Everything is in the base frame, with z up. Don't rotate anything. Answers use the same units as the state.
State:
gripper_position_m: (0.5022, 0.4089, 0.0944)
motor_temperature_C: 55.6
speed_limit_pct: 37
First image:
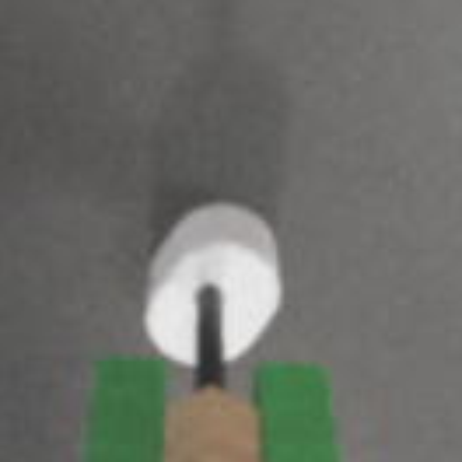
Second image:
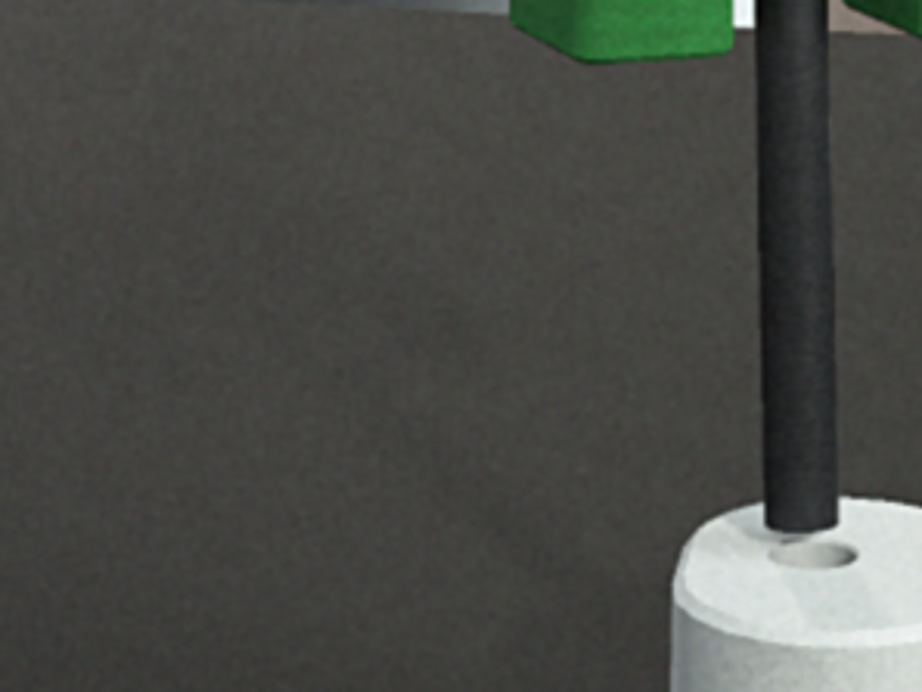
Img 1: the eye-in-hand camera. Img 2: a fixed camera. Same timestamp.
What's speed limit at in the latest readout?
37%
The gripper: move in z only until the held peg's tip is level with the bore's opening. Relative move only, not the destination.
(0.0000, 0.0000, -0.0015)
